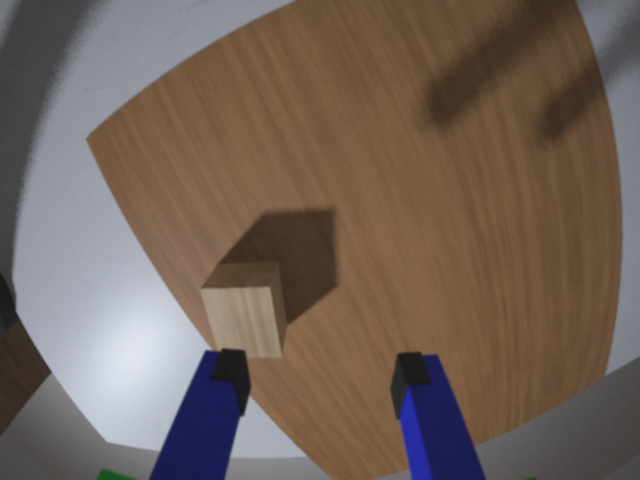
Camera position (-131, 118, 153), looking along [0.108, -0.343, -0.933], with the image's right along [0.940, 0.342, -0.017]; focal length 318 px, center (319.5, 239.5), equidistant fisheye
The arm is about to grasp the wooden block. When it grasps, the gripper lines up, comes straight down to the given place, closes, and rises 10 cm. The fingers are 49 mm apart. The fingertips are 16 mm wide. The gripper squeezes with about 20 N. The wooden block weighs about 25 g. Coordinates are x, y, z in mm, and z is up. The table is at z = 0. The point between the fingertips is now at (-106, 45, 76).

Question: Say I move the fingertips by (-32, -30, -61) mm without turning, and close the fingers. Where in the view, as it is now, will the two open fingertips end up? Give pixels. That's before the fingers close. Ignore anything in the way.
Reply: (205, 308) and (293, 313)

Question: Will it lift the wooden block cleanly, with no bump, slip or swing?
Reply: Yes

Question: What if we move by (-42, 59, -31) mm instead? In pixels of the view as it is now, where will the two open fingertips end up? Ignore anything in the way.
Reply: (199, 148) and (337, 145)

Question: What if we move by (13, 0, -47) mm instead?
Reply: (296, 308) and (400, 308)

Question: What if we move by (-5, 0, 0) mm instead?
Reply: (235, 364) and (380, 369)

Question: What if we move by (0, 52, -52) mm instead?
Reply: (307, 190) and (421, 194)
